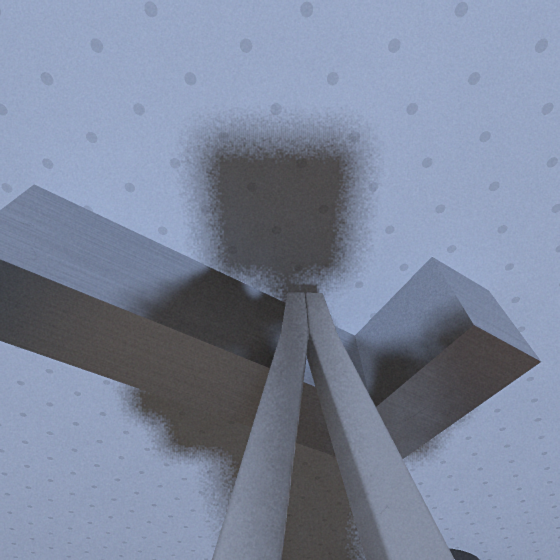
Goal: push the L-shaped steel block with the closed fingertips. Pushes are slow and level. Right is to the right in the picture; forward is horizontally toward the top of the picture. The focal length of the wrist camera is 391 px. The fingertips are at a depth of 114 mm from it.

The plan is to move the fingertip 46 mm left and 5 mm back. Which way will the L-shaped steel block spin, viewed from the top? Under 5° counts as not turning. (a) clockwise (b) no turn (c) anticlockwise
c

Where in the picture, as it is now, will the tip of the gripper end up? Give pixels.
(149, 320)

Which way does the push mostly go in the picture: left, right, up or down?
left

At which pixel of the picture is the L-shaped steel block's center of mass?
(275, 346)

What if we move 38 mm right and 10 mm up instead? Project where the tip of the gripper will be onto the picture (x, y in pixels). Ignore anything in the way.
(446, 329)

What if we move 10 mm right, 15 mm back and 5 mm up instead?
(335, 357)
